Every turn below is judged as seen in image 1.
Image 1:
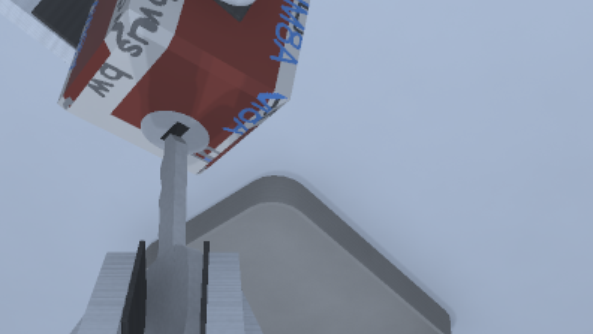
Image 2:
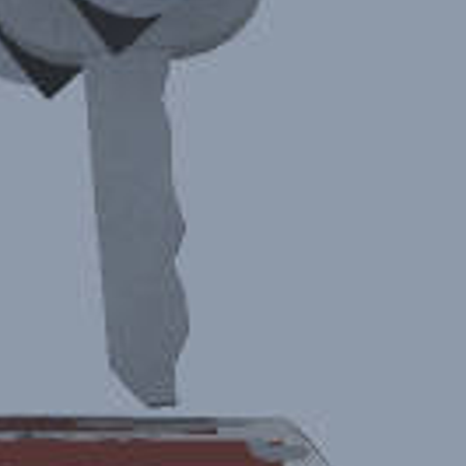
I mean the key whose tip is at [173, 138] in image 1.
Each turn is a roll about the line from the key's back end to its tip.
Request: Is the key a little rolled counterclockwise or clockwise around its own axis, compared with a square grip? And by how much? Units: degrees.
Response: Clockwise, 30.1°
